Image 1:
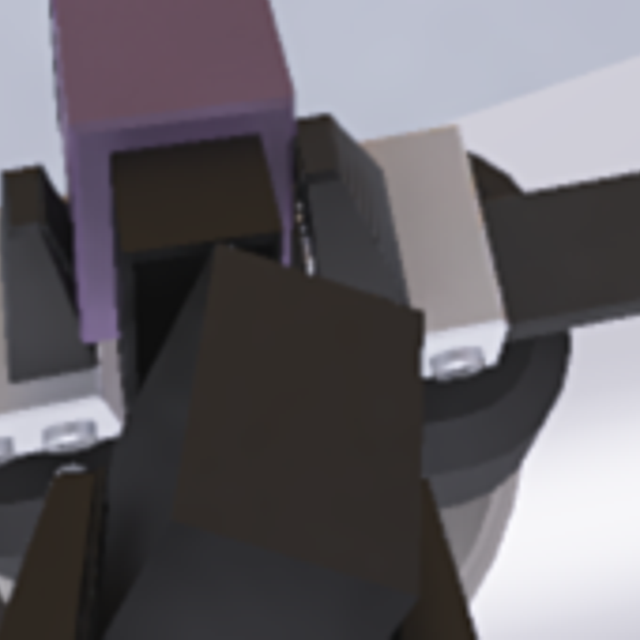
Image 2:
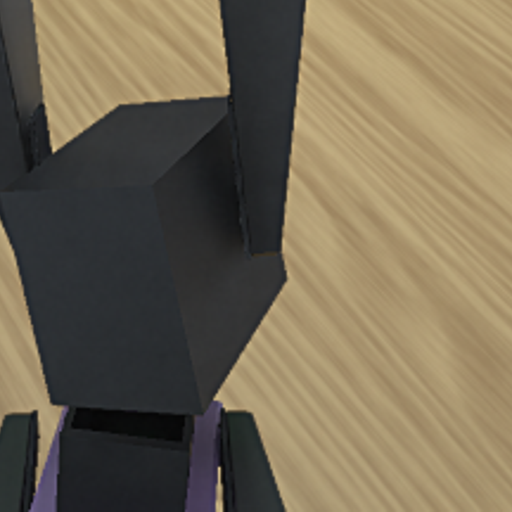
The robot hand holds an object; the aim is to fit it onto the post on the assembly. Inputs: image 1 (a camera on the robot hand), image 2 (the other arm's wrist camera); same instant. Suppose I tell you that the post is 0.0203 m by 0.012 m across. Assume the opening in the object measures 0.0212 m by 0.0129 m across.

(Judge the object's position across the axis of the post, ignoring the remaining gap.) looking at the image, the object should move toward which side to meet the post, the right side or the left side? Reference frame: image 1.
the left side
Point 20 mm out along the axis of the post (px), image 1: (249, 584)
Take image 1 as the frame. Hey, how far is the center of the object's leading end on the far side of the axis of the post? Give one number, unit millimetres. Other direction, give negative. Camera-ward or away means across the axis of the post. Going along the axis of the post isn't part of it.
0.4
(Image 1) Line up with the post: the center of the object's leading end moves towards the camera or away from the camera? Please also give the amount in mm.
Towards, 0.4 mm
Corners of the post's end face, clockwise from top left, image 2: (96, 318), (202, 331), (189, 452), (59, 435)
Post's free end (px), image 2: (137, 378)
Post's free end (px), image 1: (204, 330)
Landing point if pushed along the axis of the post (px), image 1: (253, 322)
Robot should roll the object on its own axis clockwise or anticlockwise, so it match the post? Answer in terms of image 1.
anticlockwise
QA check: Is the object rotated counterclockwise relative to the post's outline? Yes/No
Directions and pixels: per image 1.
No
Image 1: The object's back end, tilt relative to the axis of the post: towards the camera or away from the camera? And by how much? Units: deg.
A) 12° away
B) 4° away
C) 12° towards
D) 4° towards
D
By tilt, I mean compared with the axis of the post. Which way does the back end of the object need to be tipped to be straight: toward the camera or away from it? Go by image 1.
The back end needs to be tipped away from the camera.
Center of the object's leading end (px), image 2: (178, 340)
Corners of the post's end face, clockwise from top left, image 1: (122, 253), (284, 230), (277, 400), (129, 424)
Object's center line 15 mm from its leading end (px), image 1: (240, 566)
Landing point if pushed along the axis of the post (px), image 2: (175, 382)
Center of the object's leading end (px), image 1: (264, 374)
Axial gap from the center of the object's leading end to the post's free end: 4.7 mm
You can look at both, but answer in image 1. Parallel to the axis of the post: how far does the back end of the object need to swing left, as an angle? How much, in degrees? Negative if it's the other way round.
-16
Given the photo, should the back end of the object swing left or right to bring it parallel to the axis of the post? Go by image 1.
Right
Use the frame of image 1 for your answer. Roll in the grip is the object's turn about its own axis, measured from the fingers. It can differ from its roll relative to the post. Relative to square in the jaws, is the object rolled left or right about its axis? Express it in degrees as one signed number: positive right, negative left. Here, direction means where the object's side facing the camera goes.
19
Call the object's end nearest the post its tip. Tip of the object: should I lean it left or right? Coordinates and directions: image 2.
Left.
